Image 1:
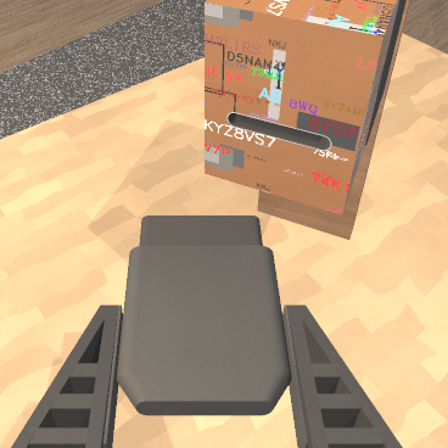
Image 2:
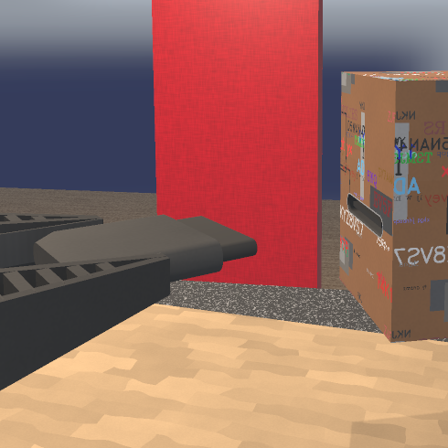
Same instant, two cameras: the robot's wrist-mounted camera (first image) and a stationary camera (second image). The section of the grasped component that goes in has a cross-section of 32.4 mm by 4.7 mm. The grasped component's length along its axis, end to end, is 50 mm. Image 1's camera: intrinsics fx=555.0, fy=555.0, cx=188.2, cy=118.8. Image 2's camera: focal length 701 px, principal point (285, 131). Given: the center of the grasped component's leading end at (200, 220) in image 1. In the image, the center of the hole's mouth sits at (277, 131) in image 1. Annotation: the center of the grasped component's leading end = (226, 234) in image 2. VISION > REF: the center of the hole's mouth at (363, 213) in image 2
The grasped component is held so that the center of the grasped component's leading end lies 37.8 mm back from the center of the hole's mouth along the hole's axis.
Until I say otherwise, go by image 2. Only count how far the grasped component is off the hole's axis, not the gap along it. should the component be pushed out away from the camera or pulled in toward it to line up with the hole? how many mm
pulled in toward the camera, 10.8 mm

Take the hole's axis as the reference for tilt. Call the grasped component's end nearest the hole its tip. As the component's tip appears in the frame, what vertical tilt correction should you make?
Tip tilted down

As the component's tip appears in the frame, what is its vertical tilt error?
Tip tilted up

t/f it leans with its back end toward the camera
true

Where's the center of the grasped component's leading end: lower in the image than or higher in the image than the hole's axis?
Lower

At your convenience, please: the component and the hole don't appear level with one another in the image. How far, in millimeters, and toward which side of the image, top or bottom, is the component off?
Toward the bottom, 3.8 mm
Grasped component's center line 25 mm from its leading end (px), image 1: (202, 300)
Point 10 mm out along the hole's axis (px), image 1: (267, 150)
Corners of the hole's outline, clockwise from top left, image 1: (228, 111), (330, 138), (328, 151), (228, 124)
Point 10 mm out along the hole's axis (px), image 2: (329, 215)
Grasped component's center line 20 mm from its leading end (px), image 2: (162, 246)
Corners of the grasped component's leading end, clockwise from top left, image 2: (199, 214), (257, 239), (257, 257), (199, 229)
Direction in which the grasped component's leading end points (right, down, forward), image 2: [0.81, -0.07, 0.58]
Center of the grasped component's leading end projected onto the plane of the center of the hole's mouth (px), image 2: (353, 227)
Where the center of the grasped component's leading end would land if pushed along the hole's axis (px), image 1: (247, 139)

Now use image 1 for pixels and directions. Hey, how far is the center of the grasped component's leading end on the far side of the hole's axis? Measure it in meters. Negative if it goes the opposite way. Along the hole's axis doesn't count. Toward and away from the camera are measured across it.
0.0091
